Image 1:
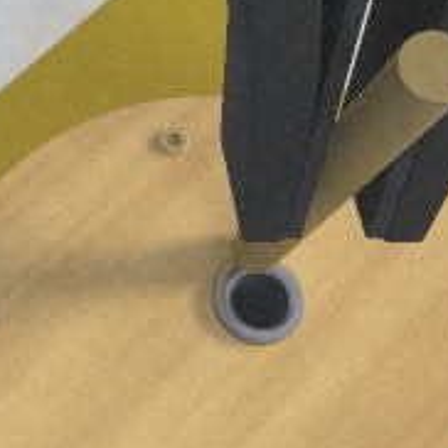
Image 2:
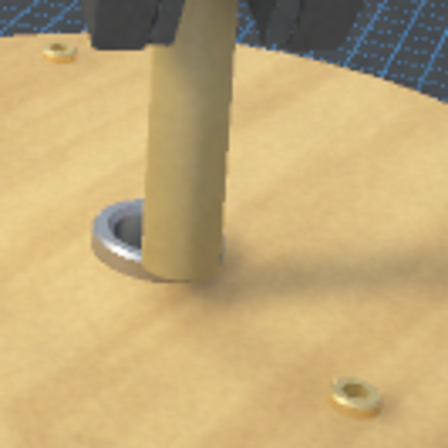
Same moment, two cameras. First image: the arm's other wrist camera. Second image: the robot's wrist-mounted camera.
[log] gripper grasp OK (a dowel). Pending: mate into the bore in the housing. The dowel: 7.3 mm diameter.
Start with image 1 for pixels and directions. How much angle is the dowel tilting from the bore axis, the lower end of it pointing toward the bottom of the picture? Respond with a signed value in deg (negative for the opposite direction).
-4
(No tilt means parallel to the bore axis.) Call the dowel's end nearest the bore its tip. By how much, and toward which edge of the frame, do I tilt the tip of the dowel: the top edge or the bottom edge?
4° toward the bottom edge
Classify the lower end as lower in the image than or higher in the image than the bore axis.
Higher
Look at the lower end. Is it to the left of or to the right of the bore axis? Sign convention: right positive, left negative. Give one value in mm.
-0.3
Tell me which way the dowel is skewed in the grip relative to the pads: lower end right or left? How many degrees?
Left, 2°
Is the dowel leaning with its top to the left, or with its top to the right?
Top to the right
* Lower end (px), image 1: (255, 249)
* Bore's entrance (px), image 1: (260, 298)
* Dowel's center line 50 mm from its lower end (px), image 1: (374, 129)
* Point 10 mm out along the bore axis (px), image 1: (276, 277)
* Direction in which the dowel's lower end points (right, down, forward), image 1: [-0.03, 0.29, 0.96]
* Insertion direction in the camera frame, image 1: [0.00, 0.36, 0.93]
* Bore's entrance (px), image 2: (158, 228)
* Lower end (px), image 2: (180, 263)
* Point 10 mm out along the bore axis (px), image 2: (168, 138)
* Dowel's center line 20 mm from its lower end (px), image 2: (192, 67)
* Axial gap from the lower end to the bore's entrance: 0.4 mm
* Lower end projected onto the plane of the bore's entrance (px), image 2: (180, 267)
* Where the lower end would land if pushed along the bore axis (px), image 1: (254, 250)
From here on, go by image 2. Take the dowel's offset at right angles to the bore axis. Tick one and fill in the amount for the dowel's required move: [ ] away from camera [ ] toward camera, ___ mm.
Away from camera, 7.0 mm
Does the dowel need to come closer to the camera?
No.
